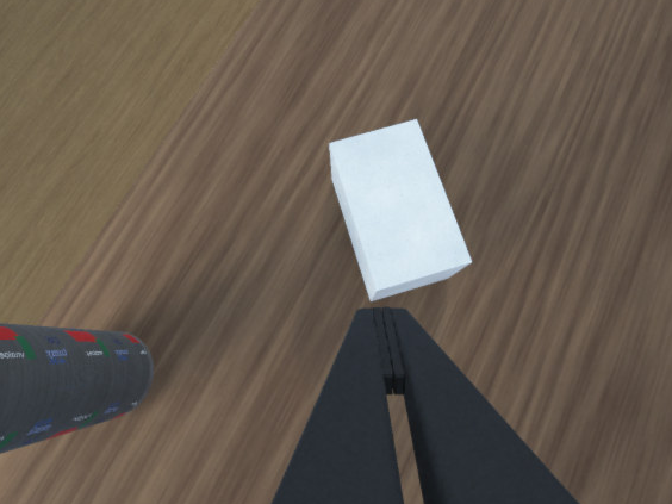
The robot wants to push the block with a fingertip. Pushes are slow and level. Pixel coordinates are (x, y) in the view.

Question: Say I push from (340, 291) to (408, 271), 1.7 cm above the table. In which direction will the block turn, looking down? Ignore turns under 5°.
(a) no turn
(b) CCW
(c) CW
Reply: b
